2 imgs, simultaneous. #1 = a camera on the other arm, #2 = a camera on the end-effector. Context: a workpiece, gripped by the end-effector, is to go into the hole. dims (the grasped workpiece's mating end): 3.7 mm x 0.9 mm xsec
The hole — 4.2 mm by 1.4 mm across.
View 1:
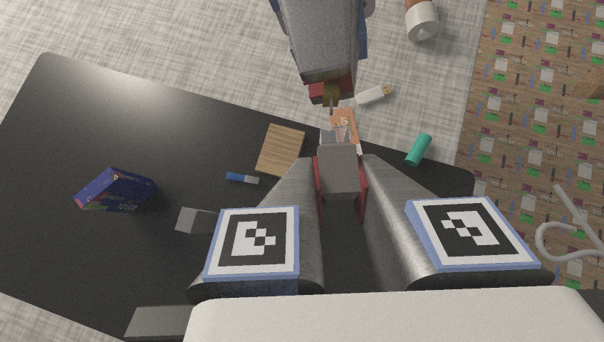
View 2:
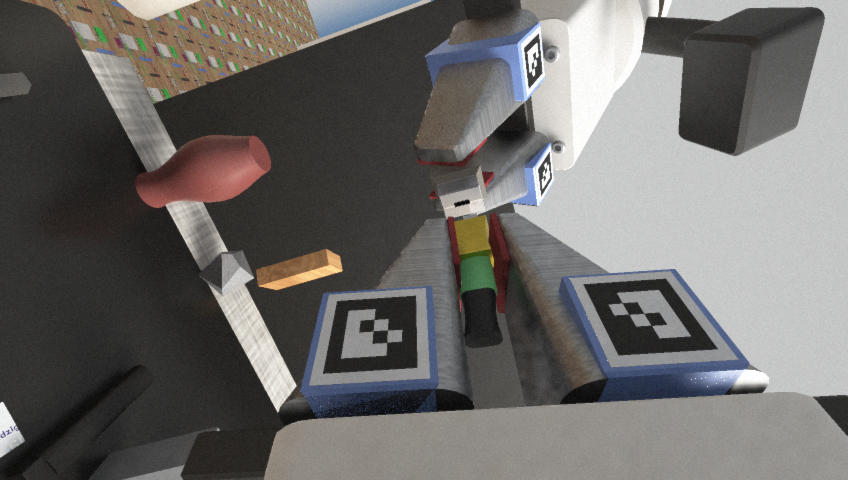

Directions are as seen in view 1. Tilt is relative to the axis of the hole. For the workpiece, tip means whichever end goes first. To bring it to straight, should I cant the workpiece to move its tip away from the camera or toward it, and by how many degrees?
Tip away from the camera, 2.8°
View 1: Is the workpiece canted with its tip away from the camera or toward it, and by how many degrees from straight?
Tip toward the camera, 2.8°
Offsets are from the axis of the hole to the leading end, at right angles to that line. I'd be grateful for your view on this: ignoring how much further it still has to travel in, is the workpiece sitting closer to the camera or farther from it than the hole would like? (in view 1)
closer
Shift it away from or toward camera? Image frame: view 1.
Away
